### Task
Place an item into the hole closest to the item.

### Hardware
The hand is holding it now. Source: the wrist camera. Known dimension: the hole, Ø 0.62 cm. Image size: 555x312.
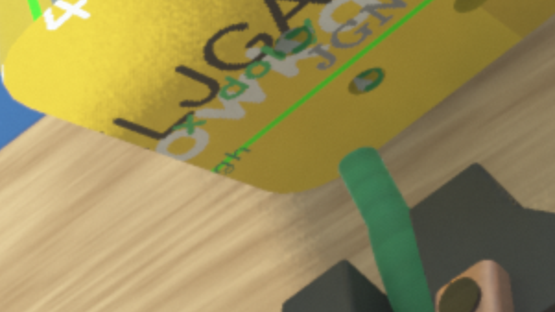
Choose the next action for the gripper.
It's lined up and straight, so slide it straight in.
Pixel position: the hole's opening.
(293, 41)
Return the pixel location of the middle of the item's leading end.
(357, 159)
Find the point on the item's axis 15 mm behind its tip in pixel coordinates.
(416, 270)
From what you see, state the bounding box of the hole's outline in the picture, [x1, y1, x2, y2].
[272, 26, 314, 57]
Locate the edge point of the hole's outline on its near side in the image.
(287, 30)
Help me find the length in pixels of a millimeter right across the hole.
7.4
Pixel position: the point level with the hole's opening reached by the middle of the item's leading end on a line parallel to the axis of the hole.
(295, 42)
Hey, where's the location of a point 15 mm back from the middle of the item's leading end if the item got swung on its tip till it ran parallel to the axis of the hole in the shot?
(415, 270)
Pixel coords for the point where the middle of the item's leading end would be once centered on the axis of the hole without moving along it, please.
(355, 158)
